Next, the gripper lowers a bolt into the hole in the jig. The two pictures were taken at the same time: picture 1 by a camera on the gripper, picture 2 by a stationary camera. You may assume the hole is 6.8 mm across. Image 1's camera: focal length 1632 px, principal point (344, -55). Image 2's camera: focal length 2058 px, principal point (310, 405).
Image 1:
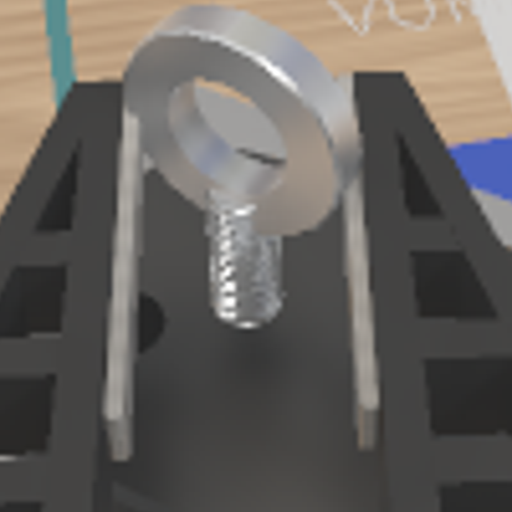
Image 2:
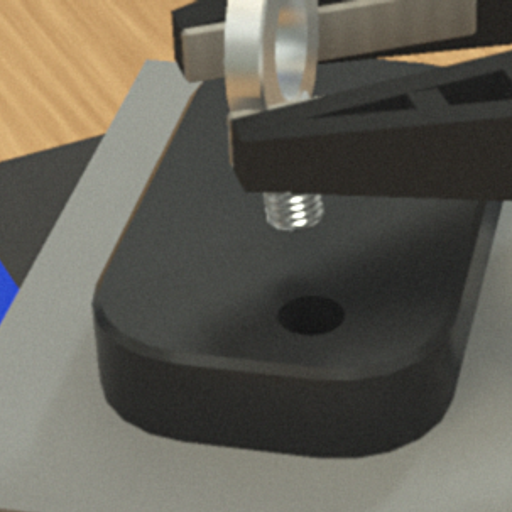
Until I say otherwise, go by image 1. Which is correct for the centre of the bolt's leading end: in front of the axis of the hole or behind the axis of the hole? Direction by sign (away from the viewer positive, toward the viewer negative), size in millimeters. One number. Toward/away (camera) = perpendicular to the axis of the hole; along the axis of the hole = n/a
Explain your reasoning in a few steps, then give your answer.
Image 1: leading end at (247, 301), hole at (126, 323)
Image 2: leading end at (295, 216), hole at (311, 315)
Let g be the gap along the axis, d the offset away from image 1's camera, and s the offset to the right in image 1
s ≈ 10.5 mm
In image 1 it looks 0.1 mm out along the axis: 0.59 g + 0.81 d - 0.05 s = 0.1
In image 2 it looks 10.2 mm out along the axis: 0.81 g - 0.22 d + 0.55 s = 10.2
Solving: g = 4.7 mm, d = -2.7 mm
Answer: -2.7
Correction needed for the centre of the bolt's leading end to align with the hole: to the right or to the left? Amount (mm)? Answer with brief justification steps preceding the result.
Leading end at (247, 301), hole at (126, 323)
Gap along the axis ≈ 4.8 mm
Pushed straight in, it lands at (249, 335)
Its miss has a component of 121.7 px to the right
Scale that way ≈ 11.63 px/mm
Offset = 121.7 / 11.63 = 10.5 mm
Answer: left, 10.5 mm
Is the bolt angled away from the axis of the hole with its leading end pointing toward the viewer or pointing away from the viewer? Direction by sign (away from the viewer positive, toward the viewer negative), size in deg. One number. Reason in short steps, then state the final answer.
If it were straight, the bolt would be seen about 36° from end-on
It's seen about 41° from end-on
Its top leans 41 - 36 = 5° away from the viewer, so its leading end points toward the viewer
Answer: -5
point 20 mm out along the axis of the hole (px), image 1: (106, 172)
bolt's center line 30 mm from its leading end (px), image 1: (234, 28)
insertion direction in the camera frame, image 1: [-0.01, 0.75, 0.66]
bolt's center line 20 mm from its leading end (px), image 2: (274, 46)
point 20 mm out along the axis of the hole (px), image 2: (306, 143)
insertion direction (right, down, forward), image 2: [0.02, 0.78, 0.62]
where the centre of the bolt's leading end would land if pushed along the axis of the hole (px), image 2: (296, 255)
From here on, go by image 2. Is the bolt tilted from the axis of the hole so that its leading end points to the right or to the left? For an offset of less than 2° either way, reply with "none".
right
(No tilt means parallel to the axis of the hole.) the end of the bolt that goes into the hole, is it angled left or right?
right
